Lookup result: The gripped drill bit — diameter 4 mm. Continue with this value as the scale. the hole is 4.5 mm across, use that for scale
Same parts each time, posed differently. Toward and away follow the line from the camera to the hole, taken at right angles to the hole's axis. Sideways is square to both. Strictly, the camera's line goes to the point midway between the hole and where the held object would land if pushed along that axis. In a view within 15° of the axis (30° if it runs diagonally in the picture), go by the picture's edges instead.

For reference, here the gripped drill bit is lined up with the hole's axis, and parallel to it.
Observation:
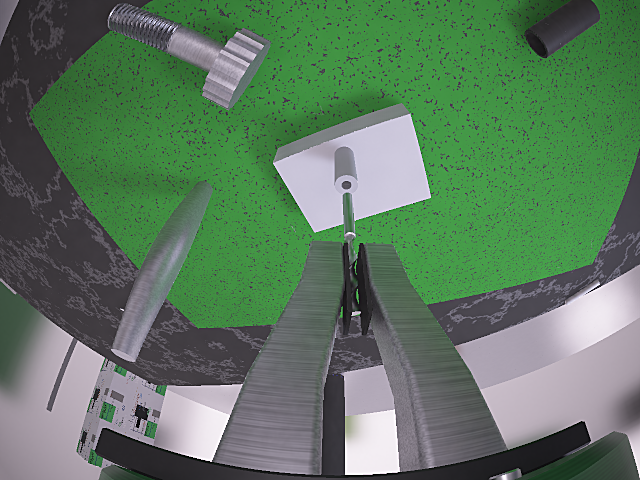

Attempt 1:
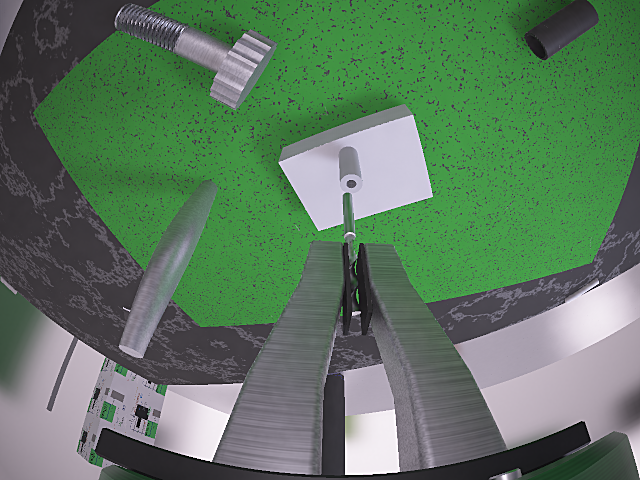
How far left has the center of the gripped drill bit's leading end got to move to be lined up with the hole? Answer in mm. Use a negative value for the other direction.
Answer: -2.2
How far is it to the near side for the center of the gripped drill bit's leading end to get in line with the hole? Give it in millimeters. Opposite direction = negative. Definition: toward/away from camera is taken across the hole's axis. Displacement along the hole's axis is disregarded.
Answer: -1.5
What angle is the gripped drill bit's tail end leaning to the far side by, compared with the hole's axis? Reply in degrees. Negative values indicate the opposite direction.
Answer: 0.0
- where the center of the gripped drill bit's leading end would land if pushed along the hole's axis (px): [346, 181]
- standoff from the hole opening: 11.1 mm

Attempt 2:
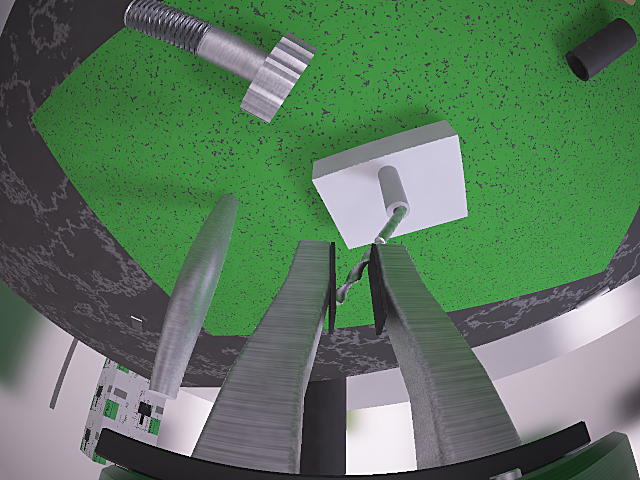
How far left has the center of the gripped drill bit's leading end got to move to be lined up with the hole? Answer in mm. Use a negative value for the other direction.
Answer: 2.1
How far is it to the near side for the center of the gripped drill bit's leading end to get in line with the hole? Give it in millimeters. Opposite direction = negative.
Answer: -1.2
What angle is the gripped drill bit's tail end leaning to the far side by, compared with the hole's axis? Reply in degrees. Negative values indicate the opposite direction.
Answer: -17.3
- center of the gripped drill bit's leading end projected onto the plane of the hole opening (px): [402, 207]
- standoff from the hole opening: 1.0 mm

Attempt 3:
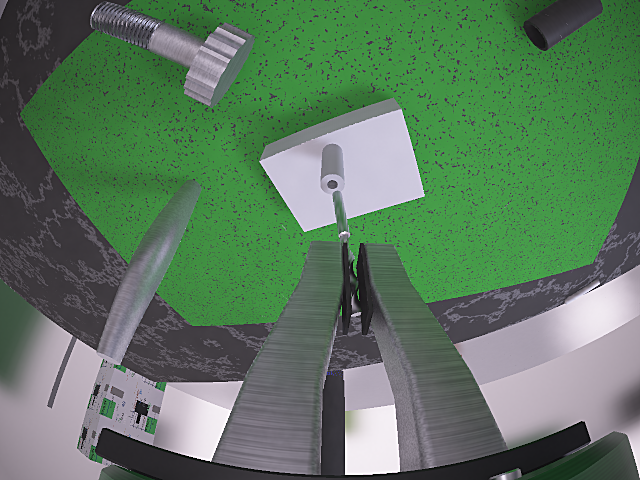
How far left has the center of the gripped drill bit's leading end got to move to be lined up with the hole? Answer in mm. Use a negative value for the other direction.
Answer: 1.8
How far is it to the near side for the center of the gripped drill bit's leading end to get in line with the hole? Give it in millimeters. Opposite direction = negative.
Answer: 2.2
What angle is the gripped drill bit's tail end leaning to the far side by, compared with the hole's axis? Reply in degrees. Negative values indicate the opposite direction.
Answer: 0.5
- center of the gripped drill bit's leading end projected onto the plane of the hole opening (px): [336, 188]
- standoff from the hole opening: 3.7 mm

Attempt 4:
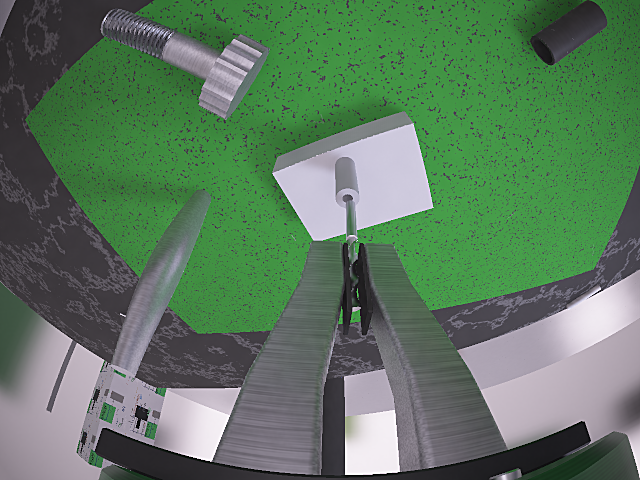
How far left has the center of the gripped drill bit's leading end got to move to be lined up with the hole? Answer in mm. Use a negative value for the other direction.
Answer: 1.0
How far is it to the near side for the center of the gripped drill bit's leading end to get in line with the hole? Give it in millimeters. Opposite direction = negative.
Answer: 1.2
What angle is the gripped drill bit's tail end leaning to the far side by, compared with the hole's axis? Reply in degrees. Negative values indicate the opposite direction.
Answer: -6.5
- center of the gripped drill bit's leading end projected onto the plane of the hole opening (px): [350, 200]
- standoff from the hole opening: 2.4 mm

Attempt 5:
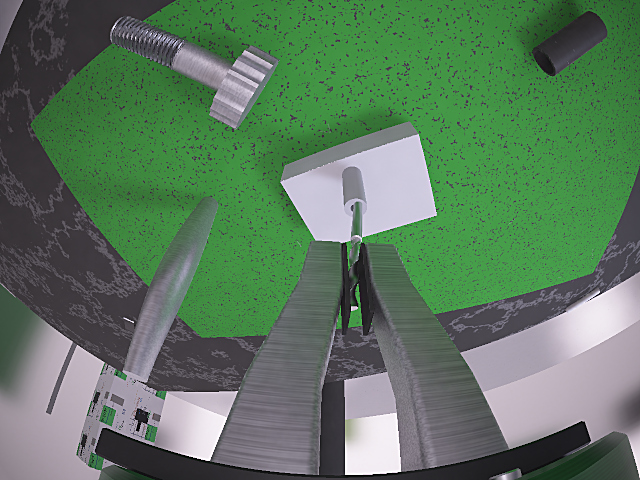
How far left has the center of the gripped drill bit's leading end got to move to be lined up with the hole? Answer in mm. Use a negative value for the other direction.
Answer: 1.3
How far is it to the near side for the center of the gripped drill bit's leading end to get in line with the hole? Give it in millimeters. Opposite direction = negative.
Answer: -3.8
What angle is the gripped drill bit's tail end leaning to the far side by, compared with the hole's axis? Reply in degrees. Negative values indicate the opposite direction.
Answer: -7.1
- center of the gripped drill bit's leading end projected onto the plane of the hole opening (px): [357, 200]
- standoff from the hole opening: 3.2 mm

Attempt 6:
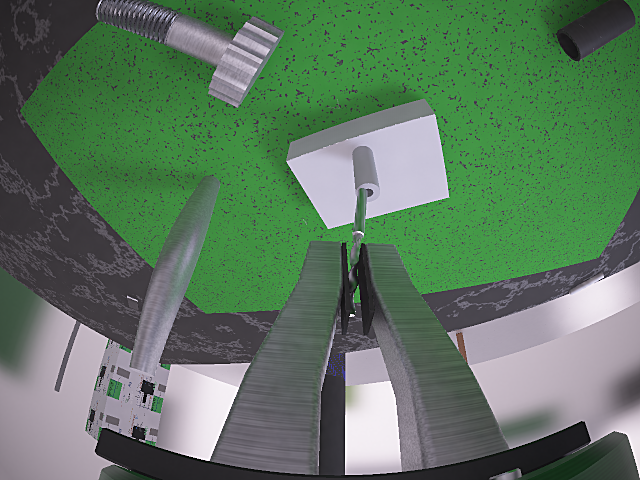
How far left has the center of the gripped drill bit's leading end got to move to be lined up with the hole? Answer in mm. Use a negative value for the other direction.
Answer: -2.0
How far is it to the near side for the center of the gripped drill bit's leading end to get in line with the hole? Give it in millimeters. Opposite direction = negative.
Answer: -1.5
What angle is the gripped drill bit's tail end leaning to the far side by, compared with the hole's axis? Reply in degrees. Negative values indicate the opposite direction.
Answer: -3.1
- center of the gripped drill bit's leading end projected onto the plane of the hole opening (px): [362, 190]
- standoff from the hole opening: 0.4 mm

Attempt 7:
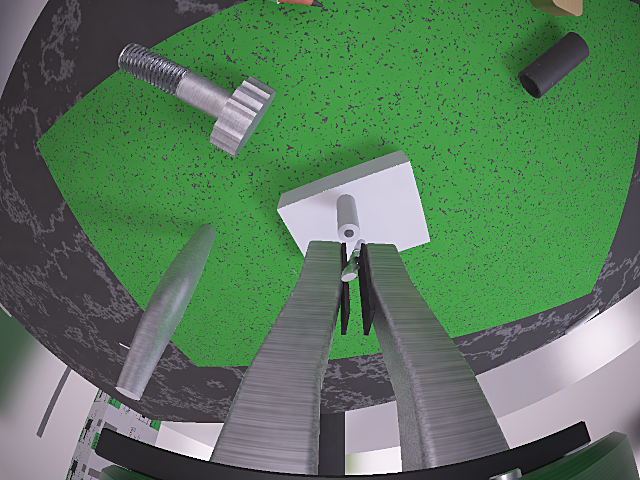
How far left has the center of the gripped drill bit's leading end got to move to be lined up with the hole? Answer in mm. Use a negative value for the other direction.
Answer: 4.9
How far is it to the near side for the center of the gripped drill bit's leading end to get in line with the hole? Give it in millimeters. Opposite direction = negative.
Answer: 2.3
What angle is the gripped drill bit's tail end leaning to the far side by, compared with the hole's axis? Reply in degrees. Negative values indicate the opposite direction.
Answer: -28.7
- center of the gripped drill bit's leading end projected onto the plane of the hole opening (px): [360, 236]
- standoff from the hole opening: 5.5 mm
